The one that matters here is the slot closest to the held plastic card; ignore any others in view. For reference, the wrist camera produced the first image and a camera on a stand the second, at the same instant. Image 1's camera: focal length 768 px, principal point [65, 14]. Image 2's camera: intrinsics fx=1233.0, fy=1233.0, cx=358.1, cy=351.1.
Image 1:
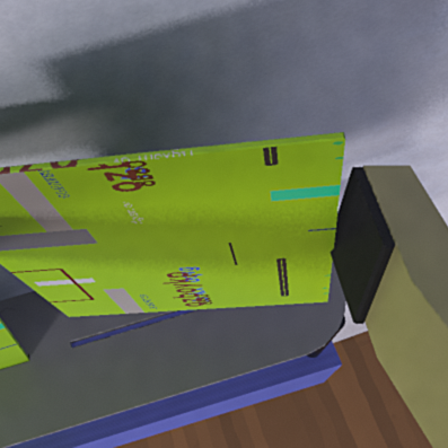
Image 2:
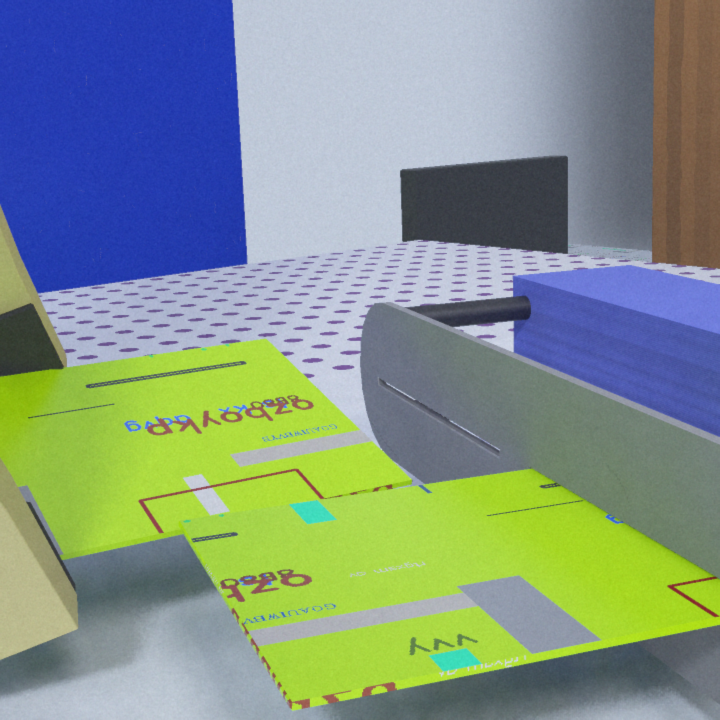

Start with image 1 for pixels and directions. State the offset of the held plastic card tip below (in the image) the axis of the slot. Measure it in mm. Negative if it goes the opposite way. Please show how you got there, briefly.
Tip at [193, 307], slot at [184, 310]
Gap along the axis ≈ 17.8 mm
Pushed straight in, it lands at [190, 326]
Its miss has a component of 16.2 px down in the image
Scale that way ≈ 4.57 px/mm
Offset = 16.2 / 4.57 = 3.5 mm
So: 3.5

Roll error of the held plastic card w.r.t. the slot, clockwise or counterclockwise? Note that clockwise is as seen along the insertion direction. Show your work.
Across its tip, its midline runs from [75, 314] to [320, 300]
Matched to the slot, that would run from [79, 346] to [310, 267]
So it's rolled about 15° clockwise
So: Clockwise

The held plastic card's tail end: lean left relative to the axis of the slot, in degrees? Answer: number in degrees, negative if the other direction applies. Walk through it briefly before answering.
Tip at [193, 307]
50 mm back along its center line: [155, 242]
If it were straight, that would be at [204, 228]
The difference has a component of 50.0 px left
At about 6.44 px/mm, that's 50.0 / 6.44 = 7.8 mm
Its tail end leans asin(7.8 / 50) = 9° that way, so its tip points right
So: 9

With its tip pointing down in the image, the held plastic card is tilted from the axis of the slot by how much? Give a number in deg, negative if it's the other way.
-2

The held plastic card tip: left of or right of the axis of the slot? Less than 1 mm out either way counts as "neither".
Right

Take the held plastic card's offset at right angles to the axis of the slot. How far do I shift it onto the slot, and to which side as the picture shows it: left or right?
1.2 mm to the left
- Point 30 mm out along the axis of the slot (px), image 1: [187, 274]
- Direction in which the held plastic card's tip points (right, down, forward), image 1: [0.26, 0.52, 0.82]
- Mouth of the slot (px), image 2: [431, 413]
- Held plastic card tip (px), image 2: [332, 403]
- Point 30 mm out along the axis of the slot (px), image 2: [264, 434]
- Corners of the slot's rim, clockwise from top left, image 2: [379, 379], [495, 448], [495, 455], [380, 385]
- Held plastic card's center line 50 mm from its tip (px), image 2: [36, 455]
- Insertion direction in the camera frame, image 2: [0.94, -0.10, 0.31]
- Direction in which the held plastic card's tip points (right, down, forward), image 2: [0.88, -0.14, 0.45]
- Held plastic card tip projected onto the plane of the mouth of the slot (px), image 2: [430, 392]
